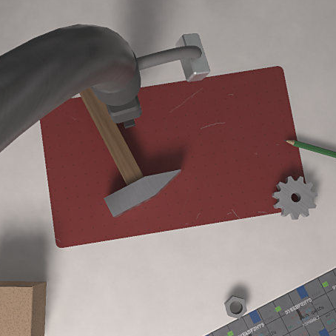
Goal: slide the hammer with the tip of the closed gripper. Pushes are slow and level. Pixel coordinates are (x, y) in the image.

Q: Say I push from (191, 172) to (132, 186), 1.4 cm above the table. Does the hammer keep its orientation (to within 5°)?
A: No.
